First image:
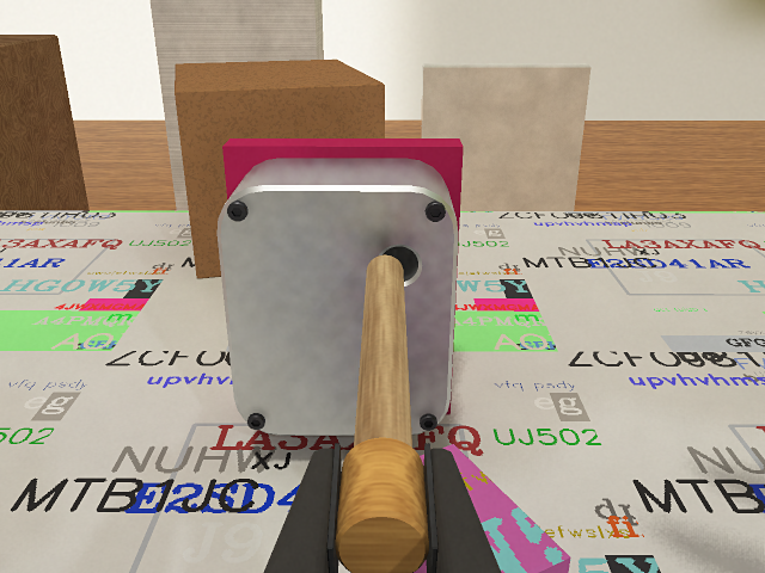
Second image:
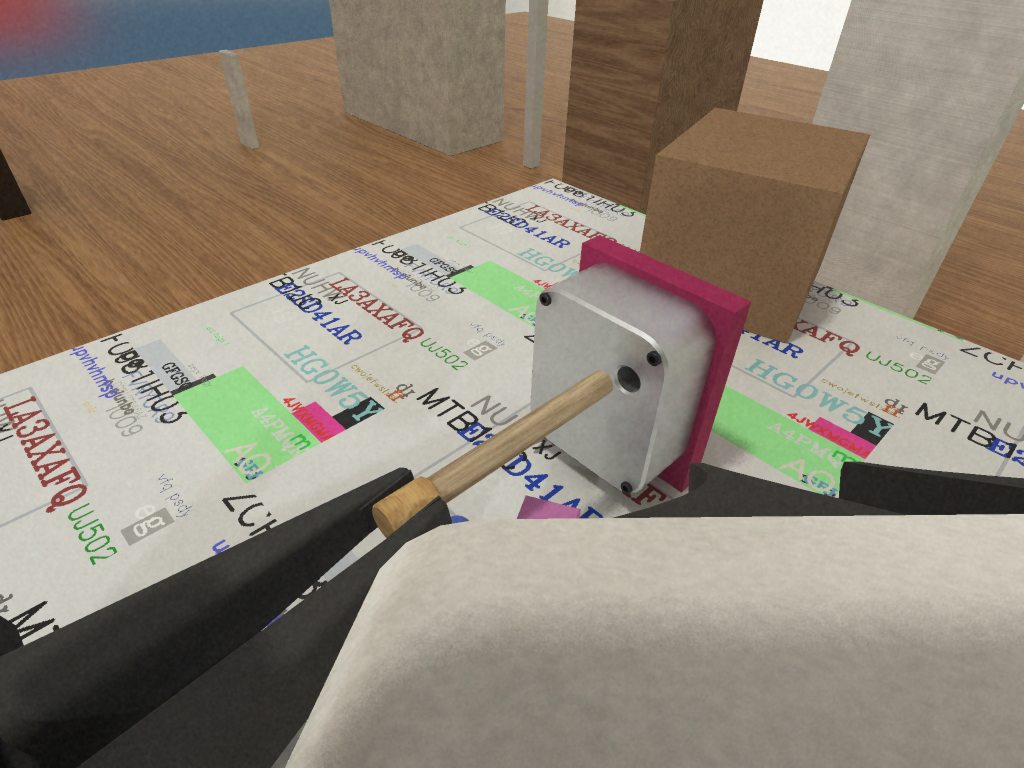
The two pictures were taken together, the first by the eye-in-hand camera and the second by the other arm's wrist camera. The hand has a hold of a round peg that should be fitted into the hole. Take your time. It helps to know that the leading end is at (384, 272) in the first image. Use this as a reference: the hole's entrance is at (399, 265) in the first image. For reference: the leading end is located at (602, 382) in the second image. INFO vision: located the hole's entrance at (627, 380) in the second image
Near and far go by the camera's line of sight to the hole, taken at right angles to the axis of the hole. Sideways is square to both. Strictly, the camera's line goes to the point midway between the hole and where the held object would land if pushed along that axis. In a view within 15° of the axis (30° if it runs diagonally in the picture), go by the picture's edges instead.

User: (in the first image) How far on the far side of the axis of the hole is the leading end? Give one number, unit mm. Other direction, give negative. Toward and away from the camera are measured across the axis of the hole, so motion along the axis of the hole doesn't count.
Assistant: -2.0
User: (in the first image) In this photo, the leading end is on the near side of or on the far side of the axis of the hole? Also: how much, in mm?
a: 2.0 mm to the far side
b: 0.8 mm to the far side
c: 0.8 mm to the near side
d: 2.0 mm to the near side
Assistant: d
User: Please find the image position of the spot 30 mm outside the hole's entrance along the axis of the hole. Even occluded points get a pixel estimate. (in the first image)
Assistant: (401, 326)
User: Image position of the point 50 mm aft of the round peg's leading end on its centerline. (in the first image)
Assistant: (383, 400)
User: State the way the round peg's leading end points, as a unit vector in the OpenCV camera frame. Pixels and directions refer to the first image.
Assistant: [0.01, -0.41, 0.91]
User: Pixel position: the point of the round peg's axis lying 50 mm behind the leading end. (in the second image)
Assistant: (479, 462)
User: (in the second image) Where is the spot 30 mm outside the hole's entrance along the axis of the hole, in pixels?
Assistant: (561, 424)
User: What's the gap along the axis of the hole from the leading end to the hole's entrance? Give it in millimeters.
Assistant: 8.2 mm
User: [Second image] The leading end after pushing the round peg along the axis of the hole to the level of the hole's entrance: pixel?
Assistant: (619, 371)
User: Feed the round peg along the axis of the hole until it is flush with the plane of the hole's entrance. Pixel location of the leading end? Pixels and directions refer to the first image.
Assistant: (385, 258)
